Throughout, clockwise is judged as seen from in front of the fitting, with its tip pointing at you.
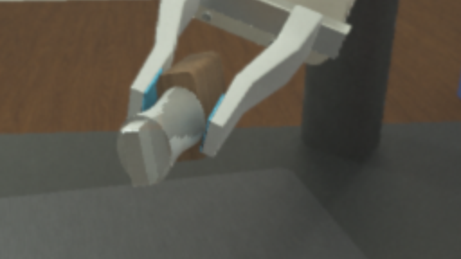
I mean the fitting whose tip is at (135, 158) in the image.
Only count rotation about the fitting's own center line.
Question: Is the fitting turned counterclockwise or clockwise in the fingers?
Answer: counterclockwise
